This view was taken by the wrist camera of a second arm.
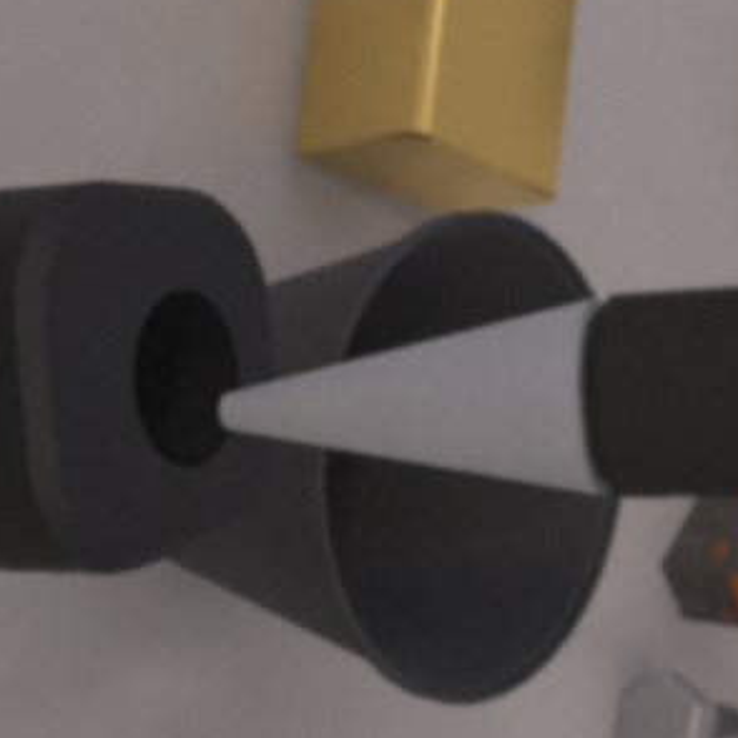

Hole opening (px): (190, 378)
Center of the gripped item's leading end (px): (229, 411)
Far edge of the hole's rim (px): (239, 378)
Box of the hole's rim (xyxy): [133, 289, 239, 468]
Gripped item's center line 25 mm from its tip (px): (648, 394)
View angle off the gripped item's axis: 59.7°
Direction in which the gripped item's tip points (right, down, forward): [-0.96, 0.04, 0.27]
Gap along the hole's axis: 5.1 mm
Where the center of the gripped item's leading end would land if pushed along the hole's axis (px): (155, 412)
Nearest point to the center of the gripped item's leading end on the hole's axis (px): (261, 376)
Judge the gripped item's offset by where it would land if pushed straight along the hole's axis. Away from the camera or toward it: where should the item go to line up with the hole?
Away from it
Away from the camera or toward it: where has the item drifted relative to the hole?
Toward it
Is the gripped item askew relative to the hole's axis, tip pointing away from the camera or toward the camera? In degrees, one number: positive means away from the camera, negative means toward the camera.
-2.4
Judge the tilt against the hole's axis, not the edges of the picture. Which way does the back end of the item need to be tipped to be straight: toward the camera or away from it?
The back end needs to be tipped toward the camera.
